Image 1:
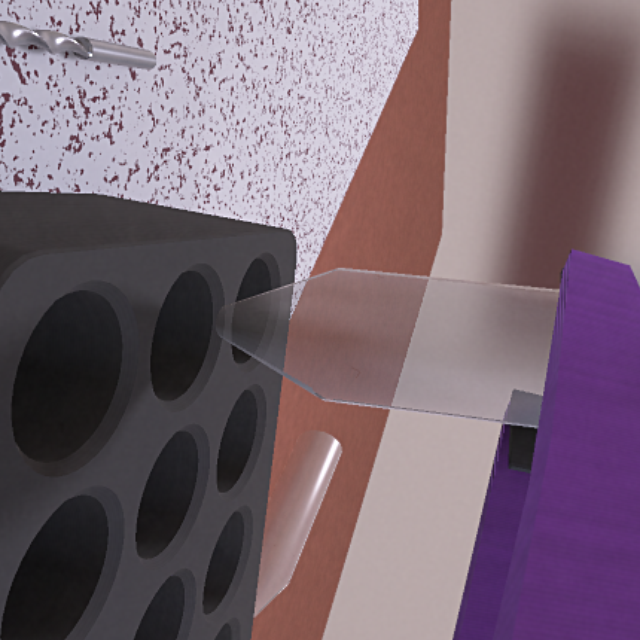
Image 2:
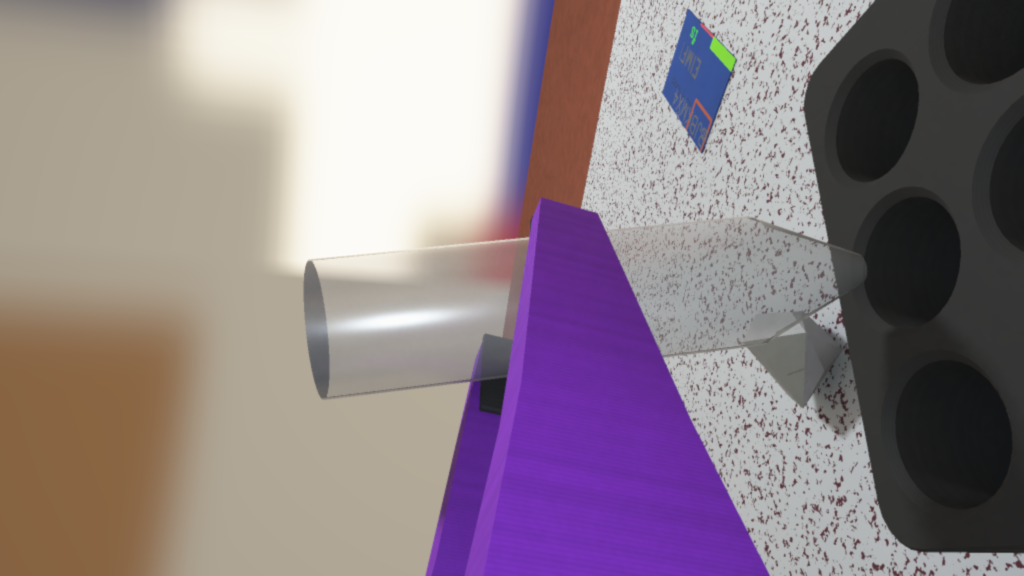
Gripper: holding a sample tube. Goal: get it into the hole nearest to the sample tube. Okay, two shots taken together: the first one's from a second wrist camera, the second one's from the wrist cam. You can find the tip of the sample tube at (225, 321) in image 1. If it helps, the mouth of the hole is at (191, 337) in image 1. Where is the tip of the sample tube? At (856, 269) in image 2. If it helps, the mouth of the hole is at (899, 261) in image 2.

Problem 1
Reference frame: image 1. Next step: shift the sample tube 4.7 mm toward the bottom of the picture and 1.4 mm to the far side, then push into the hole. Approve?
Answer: Not yet. Tilt the sample tube's tail end 3 degrees toward the bottom of the picture and 10 degrees to the far side, pivoting on its tip. Then make that move, and guide it straight in.

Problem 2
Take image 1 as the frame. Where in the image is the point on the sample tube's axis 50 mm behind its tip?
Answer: (445, 346)

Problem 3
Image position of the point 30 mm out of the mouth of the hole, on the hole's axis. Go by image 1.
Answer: (326, 361)

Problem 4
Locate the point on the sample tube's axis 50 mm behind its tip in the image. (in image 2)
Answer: (644, 292)

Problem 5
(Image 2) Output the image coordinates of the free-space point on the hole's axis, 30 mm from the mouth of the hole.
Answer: (775, 250)

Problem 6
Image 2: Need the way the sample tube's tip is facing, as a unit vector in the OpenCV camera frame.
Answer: [0.99, -0.11, 0.13]

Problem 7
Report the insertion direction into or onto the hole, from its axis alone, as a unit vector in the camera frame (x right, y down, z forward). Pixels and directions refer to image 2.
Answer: [0.98, 0.07, 0.17]

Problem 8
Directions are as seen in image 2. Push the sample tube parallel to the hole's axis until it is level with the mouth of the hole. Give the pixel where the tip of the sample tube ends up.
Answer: (884, 271)

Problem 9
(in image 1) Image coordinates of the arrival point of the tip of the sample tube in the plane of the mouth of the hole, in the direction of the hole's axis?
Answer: (193, 316)

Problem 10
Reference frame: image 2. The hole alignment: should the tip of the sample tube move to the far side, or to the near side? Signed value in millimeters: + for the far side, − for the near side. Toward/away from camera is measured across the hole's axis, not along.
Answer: -4.3
